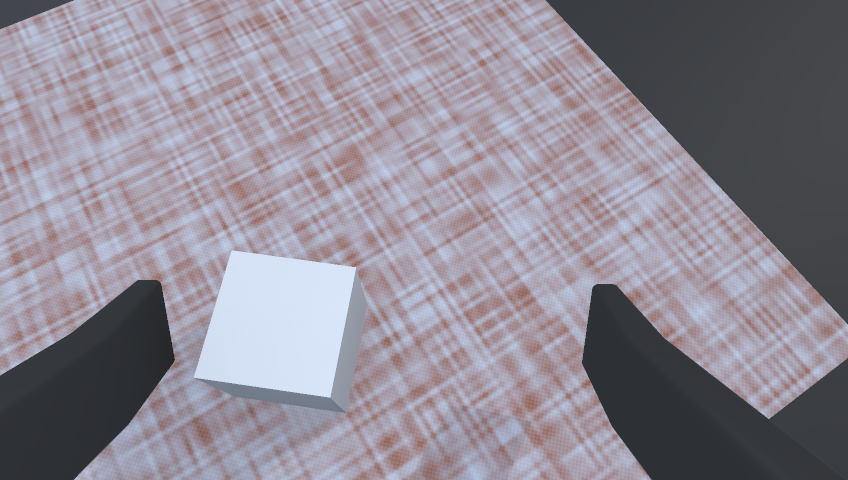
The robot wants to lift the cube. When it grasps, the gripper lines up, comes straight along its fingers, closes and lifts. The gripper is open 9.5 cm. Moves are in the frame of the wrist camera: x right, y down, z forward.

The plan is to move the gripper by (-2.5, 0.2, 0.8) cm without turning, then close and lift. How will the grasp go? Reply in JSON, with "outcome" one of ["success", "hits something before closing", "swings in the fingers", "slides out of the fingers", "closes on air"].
{"outcome": "success"}
